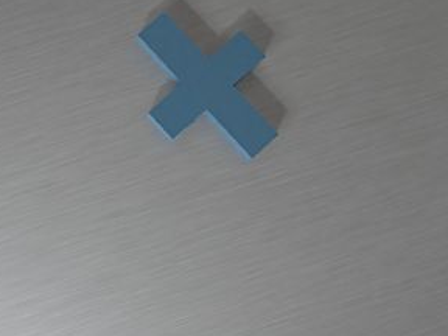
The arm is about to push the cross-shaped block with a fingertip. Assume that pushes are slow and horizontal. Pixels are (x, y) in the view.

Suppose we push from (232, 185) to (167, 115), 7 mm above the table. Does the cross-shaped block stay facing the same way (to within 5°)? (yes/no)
no
